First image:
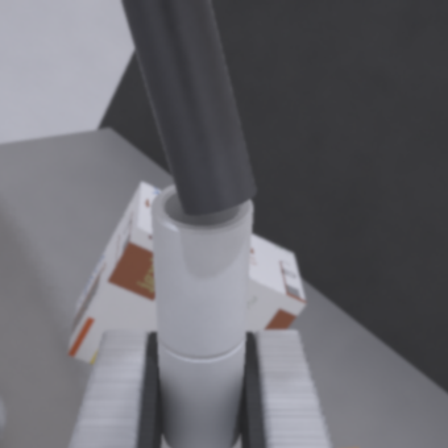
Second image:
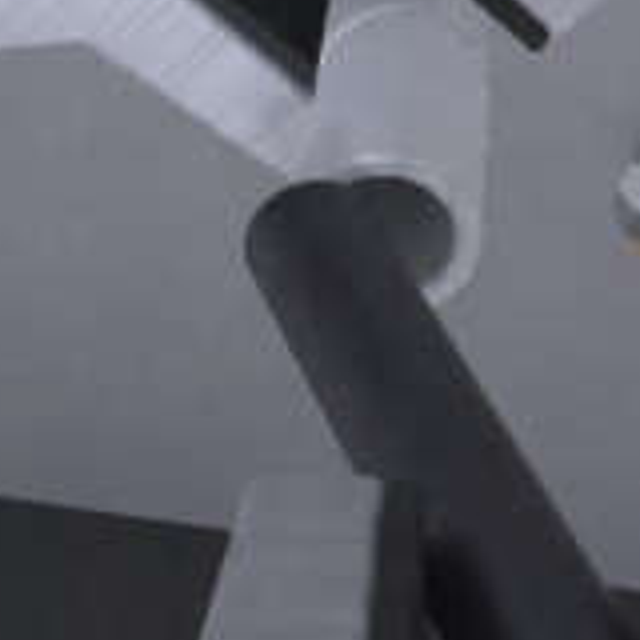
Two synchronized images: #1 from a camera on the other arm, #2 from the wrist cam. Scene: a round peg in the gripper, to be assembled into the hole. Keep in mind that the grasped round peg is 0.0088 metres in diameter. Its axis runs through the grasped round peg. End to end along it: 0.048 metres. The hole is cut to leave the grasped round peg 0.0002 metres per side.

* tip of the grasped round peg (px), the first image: (219, 200)
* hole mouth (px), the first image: (201, 203)
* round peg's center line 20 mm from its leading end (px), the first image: (169, 15)
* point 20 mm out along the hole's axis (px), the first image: (202, 34)
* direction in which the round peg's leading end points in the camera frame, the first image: [0.26, 0.87, 0.42]
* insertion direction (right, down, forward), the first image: [-0.01, 0.75, 0.66]
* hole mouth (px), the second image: (386, 238)
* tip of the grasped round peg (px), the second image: (309, 239)
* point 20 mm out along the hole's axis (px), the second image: (366, 425)
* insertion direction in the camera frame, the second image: [0.01, -0.64, 0.77]
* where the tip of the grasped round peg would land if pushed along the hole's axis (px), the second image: (313, 213)
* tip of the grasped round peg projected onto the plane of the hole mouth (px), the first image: (218, 224)

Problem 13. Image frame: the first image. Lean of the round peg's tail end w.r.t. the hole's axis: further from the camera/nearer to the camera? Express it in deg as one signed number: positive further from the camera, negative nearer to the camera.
+15.4

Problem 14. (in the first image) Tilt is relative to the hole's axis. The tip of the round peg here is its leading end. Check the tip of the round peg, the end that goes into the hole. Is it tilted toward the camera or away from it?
Toward the camera

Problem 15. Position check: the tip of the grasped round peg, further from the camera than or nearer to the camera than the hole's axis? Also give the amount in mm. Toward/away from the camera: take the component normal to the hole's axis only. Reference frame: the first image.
nearer, 4.6 mm

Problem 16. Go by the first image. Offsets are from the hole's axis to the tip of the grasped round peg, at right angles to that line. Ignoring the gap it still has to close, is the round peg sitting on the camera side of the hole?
Yes

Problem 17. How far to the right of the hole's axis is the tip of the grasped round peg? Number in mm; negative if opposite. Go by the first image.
+2.0

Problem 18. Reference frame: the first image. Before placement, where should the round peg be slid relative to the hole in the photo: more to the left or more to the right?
It should be slid more to the left.
